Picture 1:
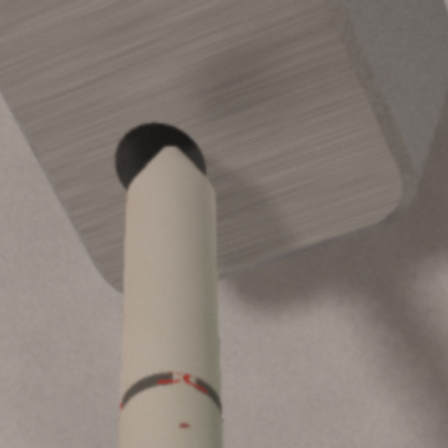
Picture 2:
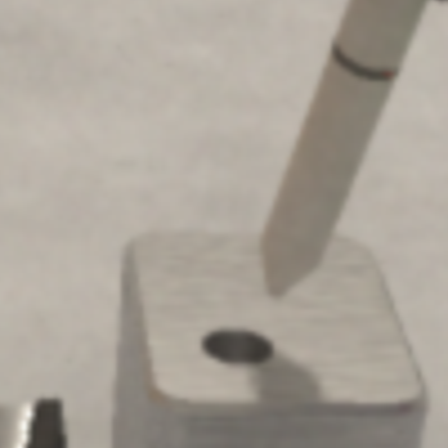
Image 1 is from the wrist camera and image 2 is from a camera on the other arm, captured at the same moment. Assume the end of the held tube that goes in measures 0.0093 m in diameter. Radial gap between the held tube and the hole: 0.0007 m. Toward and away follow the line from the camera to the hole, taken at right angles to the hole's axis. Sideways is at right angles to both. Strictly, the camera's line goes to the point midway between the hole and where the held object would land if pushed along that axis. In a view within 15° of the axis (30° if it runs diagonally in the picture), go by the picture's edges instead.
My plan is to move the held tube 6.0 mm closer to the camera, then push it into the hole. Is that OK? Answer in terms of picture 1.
Not yet. That move goes the wrong way. Tilt the held tube's tail end 16 degrees left, pivoting on its tip. Move the held tube 6.0 mm farther from the camera. Then slide it straight in.
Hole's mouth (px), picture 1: (160, 166)
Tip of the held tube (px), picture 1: (170, 155)
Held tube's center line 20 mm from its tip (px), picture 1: (170, 267)
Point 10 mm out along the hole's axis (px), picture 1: (137, 206)
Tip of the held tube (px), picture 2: (274, 292)
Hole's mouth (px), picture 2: (237, 346)
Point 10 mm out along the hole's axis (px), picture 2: (243, 286)
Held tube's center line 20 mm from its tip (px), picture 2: (315, 187)
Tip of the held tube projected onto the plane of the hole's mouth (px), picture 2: (269, 336)
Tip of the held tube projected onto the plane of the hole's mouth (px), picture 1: (187, 127)
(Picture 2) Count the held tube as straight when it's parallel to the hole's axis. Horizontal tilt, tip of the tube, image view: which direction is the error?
Left
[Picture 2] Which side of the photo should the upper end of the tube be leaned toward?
The left.
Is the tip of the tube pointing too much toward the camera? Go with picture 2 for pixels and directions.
No
